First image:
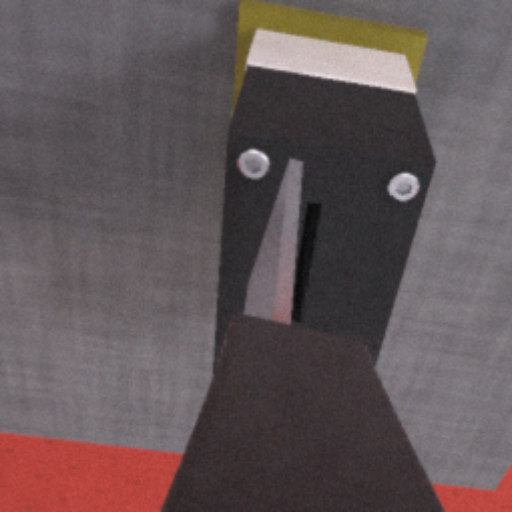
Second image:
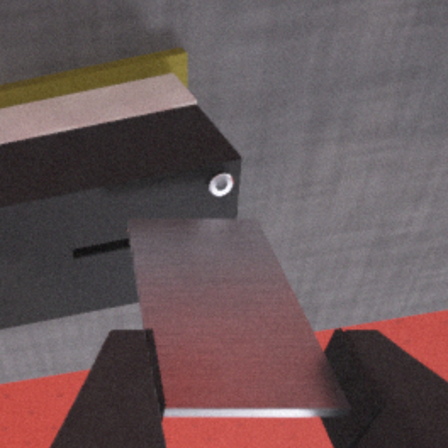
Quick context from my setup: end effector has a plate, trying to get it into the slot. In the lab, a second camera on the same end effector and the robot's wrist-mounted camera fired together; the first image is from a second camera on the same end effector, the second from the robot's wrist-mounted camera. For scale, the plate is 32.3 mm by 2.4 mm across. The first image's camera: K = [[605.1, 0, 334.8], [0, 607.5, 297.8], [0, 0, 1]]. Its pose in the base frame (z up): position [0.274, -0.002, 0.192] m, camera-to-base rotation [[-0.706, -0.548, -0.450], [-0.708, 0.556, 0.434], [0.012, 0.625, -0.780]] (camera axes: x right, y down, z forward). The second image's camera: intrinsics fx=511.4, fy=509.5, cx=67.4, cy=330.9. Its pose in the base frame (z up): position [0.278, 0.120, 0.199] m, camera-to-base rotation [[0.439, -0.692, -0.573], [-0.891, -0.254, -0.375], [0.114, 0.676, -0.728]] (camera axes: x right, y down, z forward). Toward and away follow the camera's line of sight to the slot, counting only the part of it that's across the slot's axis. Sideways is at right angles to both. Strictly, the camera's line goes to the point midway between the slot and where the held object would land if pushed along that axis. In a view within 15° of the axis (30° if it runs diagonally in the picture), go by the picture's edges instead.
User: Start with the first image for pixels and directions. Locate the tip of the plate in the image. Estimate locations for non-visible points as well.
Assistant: (273, 227)

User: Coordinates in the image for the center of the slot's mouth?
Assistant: (303, 267)

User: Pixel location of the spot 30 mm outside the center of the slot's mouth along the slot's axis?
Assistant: (298, 363)

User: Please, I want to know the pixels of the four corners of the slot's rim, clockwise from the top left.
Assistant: (307, 202), (321, 204), (300, 323), (288, 322)

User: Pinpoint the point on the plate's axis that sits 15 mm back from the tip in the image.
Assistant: (266, 280)

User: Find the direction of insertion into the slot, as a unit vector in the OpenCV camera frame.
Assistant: [-0.01, -0.63, 0.78]

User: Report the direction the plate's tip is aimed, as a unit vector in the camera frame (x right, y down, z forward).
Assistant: [0.00, -0.71, 0.70]

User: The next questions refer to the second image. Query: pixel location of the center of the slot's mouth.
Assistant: (131, 242)

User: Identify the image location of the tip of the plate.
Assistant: (192, 223)

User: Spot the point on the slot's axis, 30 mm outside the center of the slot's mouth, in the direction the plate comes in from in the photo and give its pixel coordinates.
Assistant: (158, 313)

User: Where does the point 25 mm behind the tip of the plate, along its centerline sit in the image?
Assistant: (212, 285)

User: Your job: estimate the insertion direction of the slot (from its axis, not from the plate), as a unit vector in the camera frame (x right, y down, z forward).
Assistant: [-0.11, -0.68, 0.73]

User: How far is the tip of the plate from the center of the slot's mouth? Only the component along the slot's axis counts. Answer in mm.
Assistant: 7.9 mm

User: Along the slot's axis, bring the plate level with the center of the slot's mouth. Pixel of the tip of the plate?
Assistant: (183, 207)

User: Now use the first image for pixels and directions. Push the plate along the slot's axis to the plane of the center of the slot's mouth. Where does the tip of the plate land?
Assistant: (275, 206)

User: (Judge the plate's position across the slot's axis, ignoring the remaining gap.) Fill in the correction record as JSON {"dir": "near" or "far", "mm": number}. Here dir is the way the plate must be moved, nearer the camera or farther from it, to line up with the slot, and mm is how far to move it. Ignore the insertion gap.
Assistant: {"dir": "far", "mm": 14.8}

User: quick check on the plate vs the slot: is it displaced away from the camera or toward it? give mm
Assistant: toward the camera, 14.8 mm

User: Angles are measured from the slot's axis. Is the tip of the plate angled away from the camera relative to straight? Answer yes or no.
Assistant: no

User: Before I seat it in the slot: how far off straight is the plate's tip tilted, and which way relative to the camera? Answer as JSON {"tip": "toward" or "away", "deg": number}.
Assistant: {"tip": "toward", "deg": 7}

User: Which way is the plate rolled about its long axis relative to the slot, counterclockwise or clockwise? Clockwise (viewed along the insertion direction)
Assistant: clockwise

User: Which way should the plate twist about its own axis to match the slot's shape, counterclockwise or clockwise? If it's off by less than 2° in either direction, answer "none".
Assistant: counterclockwise

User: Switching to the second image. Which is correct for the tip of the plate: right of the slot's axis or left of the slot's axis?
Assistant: right

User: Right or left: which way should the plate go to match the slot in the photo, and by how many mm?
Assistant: Left, 16.1 mm

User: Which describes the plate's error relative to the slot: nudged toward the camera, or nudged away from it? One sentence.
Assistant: It's nudged toward the camera.
